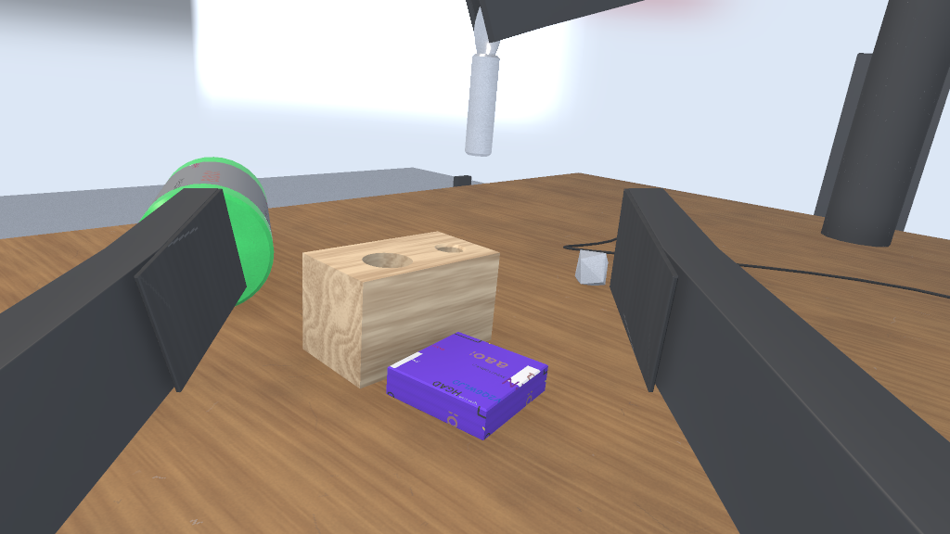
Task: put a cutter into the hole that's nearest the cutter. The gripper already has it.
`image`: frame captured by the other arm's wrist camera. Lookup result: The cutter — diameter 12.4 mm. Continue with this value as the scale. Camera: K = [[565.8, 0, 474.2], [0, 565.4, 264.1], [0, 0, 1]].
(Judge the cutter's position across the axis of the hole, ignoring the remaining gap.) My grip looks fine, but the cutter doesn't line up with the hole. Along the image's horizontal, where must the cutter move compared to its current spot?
To the left of it.
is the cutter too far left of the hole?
no
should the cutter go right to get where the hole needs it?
no
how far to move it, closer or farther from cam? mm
closer, 3 mm
